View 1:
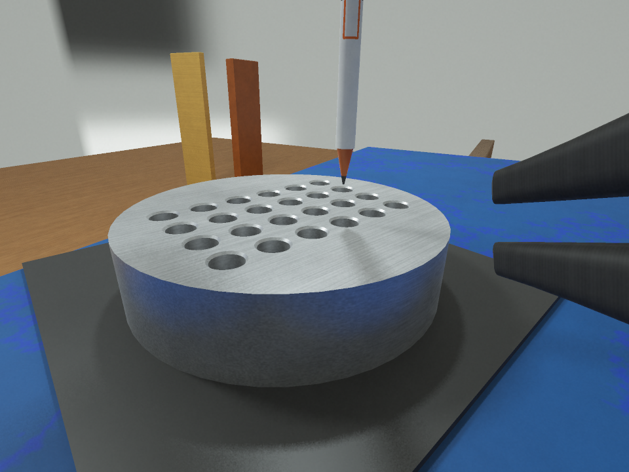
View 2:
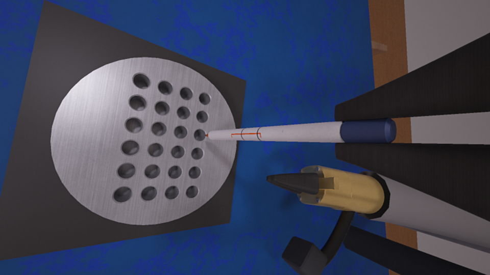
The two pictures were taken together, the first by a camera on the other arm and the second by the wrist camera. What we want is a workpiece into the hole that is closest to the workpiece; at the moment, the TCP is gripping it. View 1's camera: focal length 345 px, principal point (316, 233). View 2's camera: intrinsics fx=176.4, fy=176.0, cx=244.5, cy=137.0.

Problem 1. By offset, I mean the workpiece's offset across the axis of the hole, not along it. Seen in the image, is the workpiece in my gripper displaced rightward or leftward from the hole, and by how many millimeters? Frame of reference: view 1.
Leftward, 1.5 mm
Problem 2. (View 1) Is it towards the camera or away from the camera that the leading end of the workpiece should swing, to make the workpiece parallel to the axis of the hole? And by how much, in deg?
0°
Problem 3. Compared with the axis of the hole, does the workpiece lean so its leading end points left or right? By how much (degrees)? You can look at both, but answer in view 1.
0°
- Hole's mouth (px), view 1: (344, 221)
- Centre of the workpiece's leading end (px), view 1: (343, 184)
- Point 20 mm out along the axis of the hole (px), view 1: (346, 179)
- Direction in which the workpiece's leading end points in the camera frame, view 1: [-0.02, 0.92, 0.38]
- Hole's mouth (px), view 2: (200, 135)
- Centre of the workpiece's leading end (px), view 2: (205, 135)
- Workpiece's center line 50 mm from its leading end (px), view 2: (231, 134)
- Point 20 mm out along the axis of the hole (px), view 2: (207, 134)
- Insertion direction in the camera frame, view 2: [-0.58, 0.00, 0.82]
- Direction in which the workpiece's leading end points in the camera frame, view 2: [-0.58, 0.00, 0.82]
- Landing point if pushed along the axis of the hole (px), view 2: (199, 135)
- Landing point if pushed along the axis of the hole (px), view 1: (341, 221)
